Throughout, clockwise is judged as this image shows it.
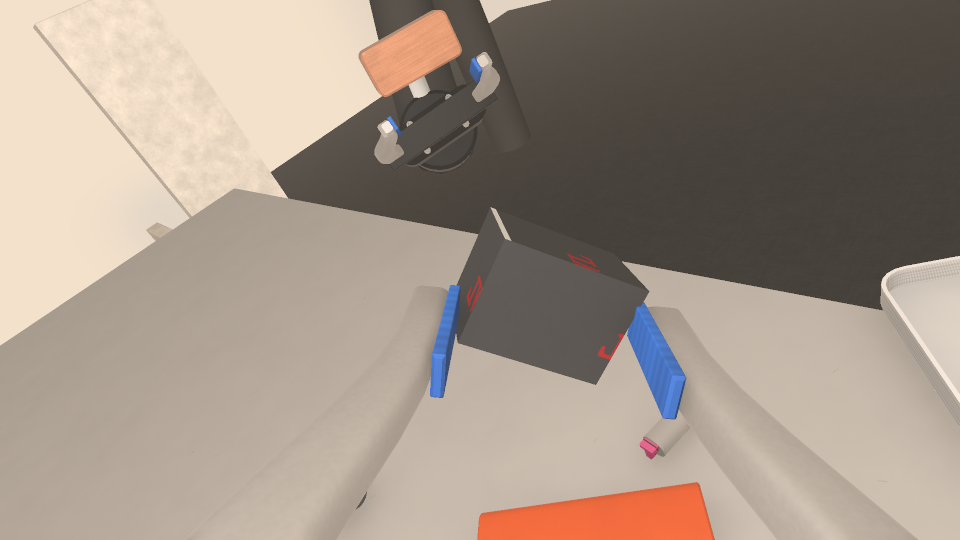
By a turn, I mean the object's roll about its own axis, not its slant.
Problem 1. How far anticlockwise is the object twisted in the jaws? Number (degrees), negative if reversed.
-19
